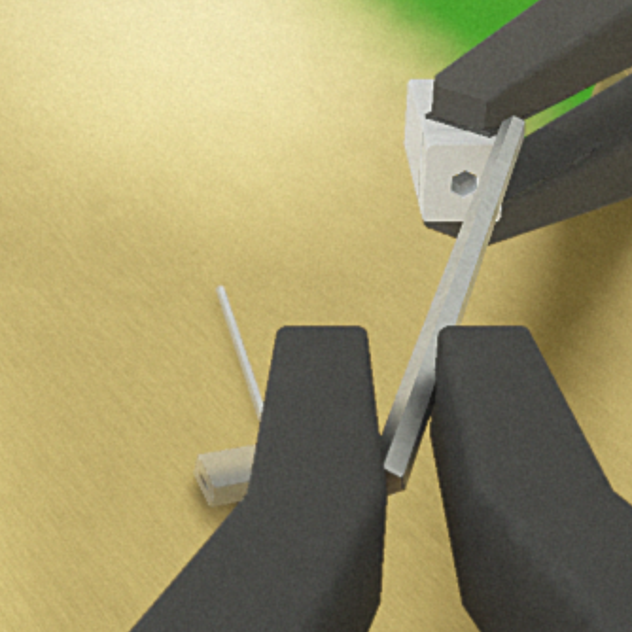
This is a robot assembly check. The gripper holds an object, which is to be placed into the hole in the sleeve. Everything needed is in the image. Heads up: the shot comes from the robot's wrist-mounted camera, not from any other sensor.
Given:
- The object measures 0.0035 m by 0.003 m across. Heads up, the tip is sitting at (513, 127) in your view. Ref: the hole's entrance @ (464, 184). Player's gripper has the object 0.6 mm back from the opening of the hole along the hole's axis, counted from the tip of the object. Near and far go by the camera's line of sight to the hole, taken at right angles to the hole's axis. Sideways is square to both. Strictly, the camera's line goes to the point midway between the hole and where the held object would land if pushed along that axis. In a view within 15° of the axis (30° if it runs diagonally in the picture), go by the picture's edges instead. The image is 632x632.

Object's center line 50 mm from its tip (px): (444, 319)
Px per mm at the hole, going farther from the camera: 6.3
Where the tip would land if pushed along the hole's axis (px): (513, 125)
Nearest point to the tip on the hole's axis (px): (464, 185)
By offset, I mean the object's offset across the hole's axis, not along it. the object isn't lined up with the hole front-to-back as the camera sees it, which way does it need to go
back, away from the camera
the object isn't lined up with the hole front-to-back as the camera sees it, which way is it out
forward, toward the camera
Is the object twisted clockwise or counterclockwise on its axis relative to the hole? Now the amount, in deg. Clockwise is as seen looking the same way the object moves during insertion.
Counterclockwise, 8°
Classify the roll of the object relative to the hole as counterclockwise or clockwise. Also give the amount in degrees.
Counterclockwise, 8°
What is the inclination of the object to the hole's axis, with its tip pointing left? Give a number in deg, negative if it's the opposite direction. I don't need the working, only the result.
-17
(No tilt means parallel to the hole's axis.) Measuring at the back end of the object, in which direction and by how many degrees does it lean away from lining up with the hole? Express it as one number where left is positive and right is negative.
+17°
